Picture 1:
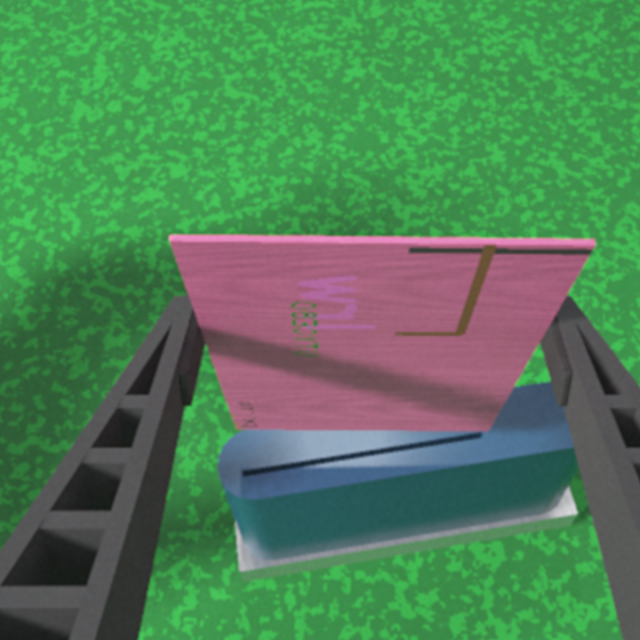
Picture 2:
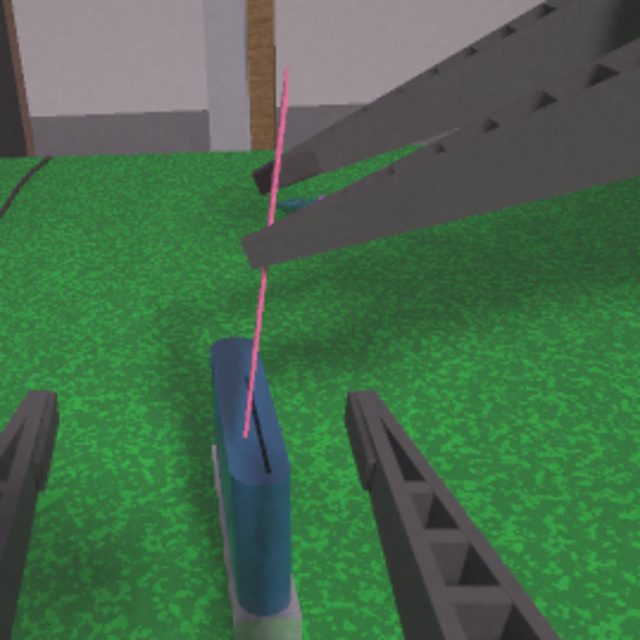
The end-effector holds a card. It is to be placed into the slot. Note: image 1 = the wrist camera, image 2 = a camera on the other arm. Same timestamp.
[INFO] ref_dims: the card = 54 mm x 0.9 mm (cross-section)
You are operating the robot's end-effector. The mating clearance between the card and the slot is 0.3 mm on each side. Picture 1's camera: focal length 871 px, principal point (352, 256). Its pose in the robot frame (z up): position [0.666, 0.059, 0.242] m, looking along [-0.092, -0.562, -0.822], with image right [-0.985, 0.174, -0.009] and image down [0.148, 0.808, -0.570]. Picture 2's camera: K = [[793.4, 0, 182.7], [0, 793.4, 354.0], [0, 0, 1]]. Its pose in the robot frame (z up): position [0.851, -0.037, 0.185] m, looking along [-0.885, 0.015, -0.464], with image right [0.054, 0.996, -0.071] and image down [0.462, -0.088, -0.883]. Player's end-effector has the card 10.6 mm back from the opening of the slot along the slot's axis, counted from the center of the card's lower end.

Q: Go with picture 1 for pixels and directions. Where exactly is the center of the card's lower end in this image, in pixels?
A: (362, 428)
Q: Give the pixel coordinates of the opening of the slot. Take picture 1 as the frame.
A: (364, 454)
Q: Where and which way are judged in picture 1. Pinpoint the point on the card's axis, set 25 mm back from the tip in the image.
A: (366, 391)
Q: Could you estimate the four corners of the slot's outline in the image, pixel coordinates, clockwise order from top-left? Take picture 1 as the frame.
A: (246, 469), (478, 432), (479, 438), (246, 476)
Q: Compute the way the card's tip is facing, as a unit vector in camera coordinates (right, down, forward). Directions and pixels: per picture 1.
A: [-0.02, 0.46, 0.89]
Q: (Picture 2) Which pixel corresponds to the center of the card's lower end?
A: (250, 388)
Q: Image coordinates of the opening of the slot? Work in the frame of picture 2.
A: (256, 418)
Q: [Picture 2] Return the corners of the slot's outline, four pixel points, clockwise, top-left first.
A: (243, 375), (248, 375), (271, 470), (265, 471)
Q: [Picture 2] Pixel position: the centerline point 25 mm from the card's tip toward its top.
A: (259, 310)
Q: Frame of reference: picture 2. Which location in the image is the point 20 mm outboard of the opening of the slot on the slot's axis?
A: (254, 359)
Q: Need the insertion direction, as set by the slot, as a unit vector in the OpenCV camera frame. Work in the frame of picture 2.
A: [0.07, 0.88, 0.46]
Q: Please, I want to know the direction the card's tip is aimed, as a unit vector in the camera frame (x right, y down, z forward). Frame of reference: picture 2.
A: [-0.06, 0.89, 0.45]
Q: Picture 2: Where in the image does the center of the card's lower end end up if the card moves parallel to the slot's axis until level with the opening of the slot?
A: (251, 419)
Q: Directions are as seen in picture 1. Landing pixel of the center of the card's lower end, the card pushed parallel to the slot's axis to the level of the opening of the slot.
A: (362, 447)
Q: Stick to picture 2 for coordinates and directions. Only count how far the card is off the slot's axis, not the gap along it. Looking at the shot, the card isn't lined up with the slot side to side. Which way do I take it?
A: Right
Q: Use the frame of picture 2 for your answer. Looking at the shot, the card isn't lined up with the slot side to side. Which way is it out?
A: Left
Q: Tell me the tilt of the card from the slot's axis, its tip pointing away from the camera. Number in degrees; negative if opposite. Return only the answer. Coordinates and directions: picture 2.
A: -1
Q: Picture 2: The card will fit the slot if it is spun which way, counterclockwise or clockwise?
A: counterclockwise
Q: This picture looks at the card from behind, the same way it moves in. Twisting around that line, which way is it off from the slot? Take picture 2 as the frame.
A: Clockwise.
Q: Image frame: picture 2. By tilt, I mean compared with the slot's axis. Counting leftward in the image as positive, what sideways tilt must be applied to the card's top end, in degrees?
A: 8°
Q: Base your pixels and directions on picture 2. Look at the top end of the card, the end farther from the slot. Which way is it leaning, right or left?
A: Right
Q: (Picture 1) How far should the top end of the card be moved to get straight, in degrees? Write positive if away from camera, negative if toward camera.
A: +8°
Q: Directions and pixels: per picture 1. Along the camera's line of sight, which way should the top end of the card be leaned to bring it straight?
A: Away from the camera
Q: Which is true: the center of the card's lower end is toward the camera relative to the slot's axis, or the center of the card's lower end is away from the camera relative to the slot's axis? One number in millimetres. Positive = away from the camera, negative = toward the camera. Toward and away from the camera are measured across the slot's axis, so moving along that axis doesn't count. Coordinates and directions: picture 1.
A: 1.4
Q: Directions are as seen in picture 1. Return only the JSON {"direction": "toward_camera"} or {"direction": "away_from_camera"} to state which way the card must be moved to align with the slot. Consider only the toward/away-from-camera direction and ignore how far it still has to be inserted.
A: {"direction": "toward_camera"}
